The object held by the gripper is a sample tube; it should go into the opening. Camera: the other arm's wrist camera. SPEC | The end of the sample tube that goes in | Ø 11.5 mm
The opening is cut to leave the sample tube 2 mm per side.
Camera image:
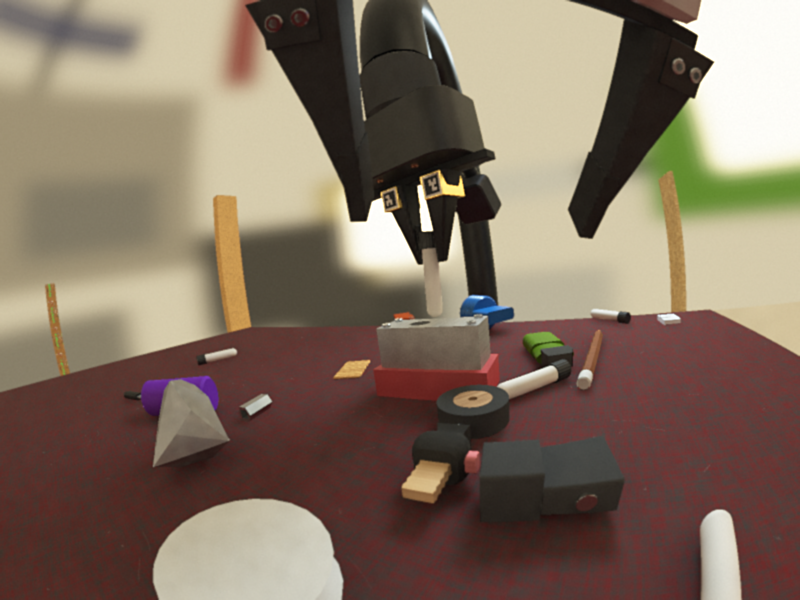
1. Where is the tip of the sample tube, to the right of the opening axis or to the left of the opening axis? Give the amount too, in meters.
0.0116 m right
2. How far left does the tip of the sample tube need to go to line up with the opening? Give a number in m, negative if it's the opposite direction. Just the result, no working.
0.0116
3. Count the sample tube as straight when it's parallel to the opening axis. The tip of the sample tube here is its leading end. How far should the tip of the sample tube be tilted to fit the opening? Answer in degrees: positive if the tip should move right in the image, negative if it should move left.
+2°
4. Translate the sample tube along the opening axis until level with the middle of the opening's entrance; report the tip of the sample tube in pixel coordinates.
(435, 320)
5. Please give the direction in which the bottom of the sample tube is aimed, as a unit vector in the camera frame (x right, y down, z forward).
[0.09, 0.99, 0.06]
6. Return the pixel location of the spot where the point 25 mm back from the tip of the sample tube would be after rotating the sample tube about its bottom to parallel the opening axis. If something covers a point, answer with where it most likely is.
(431, 282)
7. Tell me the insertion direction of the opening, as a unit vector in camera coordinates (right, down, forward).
[0.12, 0.99, 0.09]
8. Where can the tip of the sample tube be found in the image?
(435, 316)
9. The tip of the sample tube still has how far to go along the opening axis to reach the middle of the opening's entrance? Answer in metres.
0.0030 m
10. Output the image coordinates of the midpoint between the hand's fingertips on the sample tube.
(432, 263)
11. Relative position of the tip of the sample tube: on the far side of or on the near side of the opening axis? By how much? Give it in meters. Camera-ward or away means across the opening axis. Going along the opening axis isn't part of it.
Hard to tell from this view: probably between 0.0120 m to the near side and 0.0050 m to the far side. A closer look or another angle would help.
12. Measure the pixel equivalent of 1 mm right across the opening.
1.4
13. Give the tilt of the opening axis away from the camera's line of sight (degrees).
80
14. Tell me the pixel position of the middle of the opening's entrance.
(420, 323)
